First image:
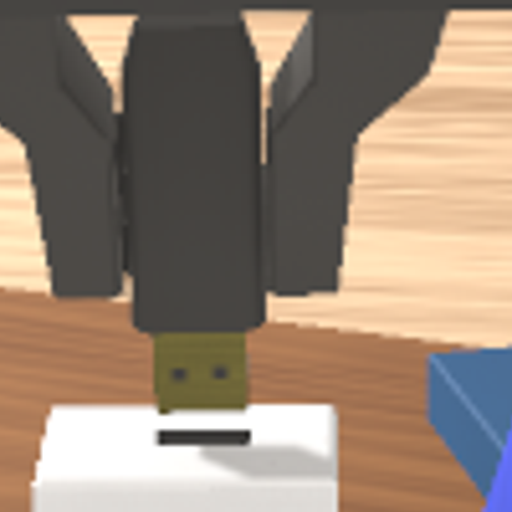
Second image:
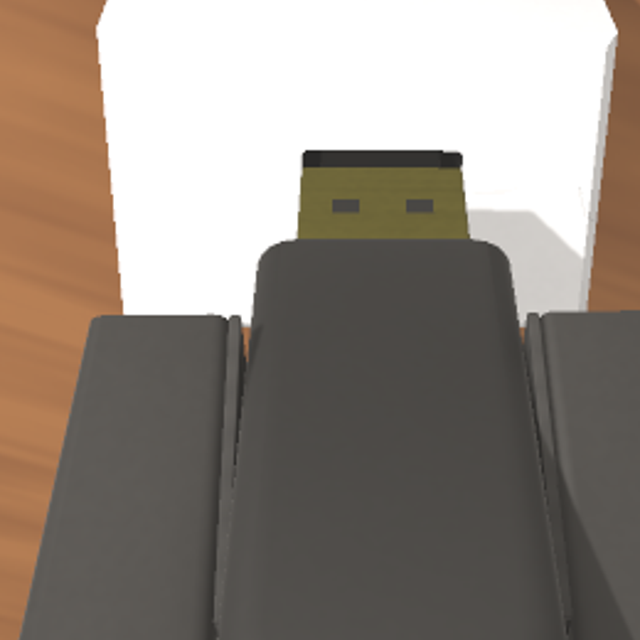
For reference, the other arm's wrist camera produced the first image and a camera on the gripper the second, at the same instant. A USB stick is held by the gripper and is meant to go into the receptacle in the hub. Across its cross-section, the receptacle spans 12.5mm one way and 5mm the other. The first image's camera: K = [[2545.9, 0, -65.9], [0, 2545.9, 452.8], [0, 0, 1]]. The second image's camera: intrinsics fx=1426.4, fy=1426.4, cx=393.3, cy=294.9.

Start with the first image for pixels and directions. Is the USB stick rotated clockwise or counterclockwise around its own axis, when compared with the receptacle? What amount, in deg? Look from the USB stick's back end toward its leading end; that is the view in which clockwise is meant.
counterclockwise, 0.6 degrees
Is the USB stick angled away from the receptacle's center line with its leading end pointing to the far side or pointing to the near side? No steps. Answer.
far side
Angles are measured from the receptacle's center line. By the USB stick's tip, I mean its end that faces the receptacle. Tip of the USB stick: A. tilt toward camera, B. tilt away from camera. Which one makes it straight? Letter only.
A
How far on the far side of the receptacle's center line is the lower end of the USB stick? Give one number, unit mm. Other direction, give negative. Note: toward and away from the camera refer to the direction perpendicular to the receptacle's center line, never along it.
1
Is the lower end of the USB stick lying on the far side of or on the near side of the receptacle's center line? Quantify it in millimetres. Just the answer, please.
far side, 1 mm
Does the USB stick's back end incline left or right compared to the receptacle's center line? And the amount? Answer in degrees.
left, 0.9 degrees
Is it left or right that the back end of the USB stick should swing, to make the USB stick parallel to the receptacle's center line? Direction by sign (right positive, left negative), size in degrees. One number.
0.9
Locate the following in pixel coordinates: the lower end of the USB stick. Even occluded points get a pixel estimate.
(202, 406)
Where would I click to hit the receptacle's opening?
(203, 437)
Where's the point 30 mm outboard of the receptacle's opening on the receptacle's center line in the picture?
(199, 219)
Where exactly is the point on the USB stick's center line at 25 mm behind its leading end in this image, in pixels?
(195, 227)
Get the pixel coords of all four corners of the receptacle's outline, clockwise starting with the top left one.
(156, 430), (251, 429), (250, 444), (154, 444)
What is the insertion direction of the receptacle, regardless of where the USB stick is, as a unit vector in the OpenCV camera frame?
[0.06, 0.92, 0.39]
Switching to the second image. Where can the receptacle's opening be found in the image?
(381, 179)
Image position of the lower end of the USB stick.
(381, 192)
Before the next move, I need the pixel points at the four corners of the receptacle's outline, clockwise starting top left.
(301, 150), (462, 150), (459, 207), (302, 206)
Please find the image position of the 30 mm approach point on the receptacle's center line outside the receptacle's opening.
(395, 410)
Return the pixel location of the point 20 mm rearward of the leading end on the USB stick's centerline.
(385, 354)
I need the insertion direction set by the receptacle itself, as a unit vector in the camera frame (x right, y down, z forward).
[-0.03, -0.53, 0.85]
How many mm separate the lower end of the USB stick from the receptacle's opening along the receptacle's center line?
4 mm
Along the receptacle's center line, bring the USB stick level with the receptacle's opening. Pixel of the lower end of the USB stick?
(380, 167)
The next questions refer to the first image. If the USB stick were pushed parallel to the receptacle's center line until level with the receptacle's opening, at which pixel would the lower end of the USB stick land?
(202, 434)
